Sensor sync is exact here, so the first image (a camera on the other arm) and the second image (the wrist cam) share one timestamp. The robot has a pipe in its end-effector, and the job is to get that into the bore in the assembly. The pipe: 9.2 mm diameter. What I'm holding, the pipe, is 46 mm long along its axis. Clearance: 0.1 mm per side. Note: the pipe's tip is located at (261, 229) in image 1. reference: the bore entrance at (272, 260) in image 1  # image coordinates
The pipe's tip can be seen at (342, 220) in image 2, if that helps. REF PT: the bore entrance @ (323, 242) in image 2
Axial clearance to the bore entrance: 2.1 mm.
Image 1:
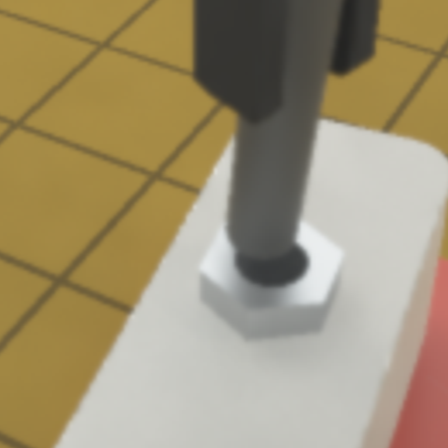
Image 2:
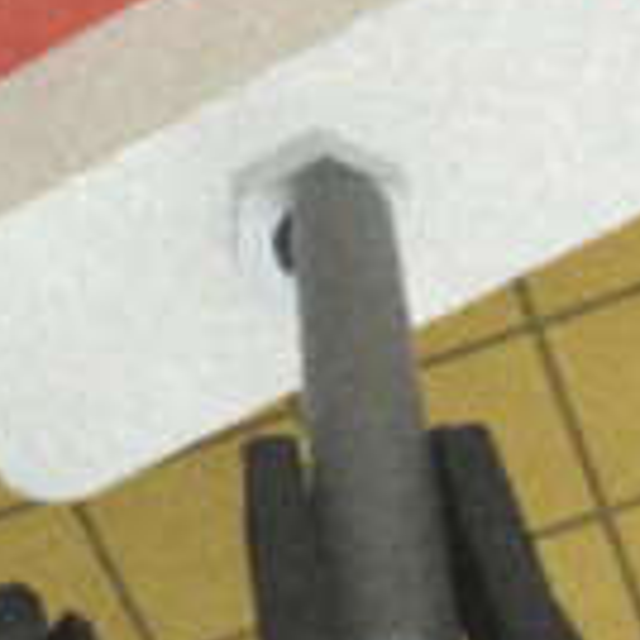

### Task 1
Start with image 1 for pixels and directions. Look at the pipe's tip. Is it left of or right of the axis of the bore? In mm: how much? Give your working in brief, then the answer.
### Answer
Tip at (261, 229), bore at (272, 260)
Gap along the axis ≈ 2.1 mm
Pushed straight in, it lands at (260, 241)
Its miss has a component of 12.2 px left
Scale that way ≈ 8.07 px/mm
Offset = 12.2 / 8.07 = 1.5 mm
=> left, 1.5 mm

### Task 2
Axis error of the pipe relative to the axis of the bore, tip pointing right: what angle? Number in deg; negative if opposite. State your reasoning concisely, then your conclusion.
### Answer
Tip at (261, 229)
30 mm back along its center line: (286, 60)
If it were straight, that would be at (271, 29)
The difference has a component of 16.5 px right
At about 9.31 px/mm, that's 16.5 / 9.31 = 1.8 mm
Its rear end leans asin(1.8 / 30) = 3° that way, so its tip points left
=> -3

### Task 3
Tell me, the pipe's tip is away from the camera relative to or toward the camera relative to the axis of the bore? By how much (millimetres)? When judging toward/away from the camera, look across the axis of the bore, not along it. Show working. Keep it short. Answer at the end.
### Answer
Image 1: tip at (261, 229), bore at (272, 260)
Image 2: tip at (342, 220), bore at (323, 242)
Let g be the gap along the axis, d the offset away from image 1's camera, and s the offset to the right in image 1
s ≈ -1.5 mm
In image 1 it looks 3.8 mm out along the axis: 0.72 g + 0.7 d = 3.8
In image 2 it looks -1.4 mm out along the axis: 0.54 g - 0.43 d + 0.72 s = -1.4
Solving: g = 2.1 mm, d = 3.3 mm
=> away, 3.3 mm

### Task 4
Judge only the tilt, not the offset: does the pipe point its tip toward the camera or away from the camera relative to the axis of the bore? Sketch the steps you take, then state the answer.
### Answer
If it were straight, the pipe would be seen about 47° from end-on
It's seen about 38° from end-on
Its rear end leans 47 - 38 = 9° toward the camera, so its tip points away from the camera
=> away
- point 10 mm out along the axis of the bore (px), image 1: (275, 200)
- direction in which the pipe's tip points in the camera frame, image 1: [-0.03, 0.65, 0.76]
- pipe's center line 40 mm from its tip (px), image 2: (387, 610)
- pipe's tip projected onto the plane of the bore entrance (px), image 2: (338, 208)

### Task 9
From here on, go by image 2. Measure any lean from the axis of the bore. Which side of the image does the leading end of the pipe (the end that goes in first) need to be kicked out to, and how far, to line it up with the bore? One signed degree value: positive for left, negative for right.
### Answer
7°

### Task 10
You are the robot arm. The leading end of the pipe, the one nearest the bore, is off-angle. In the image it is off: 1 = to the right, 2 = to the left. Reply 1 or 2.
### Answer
1
